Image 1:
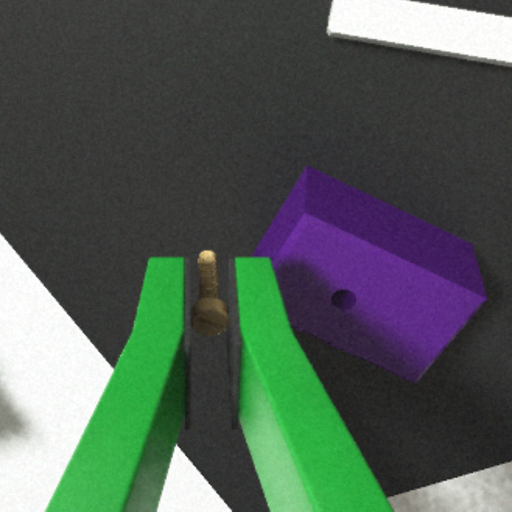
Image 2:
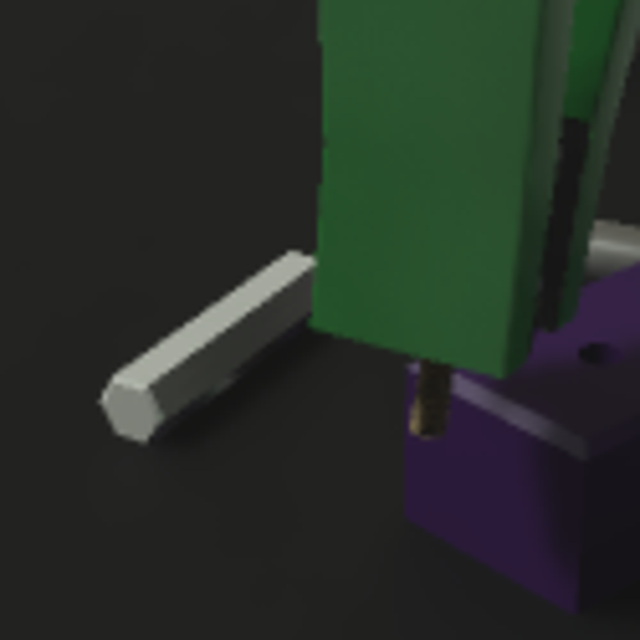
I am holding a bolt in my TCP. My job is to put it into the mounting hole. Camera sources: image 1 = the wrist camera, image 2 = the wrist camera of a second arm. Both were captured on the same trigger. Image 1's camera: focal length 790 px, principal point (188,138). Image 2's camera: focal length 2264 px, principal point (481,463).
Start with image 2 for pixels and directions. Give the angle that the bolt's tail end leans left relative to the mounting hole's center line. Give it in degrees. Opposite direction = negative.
-6

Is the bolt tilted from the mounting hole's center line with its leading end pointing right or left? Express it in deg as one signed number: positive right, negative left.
-6

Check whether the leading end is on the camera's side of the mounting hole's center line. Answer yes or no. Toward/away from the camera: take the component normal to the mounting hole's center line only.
Yes

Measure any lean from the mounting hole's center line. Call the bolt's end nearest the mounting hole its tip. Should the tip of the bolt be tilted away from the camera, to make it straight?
Yes

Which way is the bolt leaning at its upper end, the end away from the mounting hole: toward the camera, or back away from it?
Back away from it
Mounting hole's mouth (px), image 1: (343,299)
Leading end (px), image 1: (207,257)
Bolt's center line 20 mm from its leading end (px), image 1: (209,322)
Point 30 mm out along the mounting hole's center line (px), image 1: (346,400)
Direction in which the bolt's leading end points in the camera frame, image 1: [0.00, -0.50, 0.87]
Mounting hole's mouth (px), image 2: (600,354)
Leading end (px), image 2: (427,432)
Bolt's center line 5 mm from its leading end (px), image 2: (433,389)
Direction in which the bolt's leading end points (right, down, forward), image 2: [-0.14, 0.91, 0.40]
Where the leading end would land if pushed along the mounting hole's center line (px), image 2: (427,455)
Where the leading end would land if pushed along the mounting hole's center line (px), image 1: (209,249)
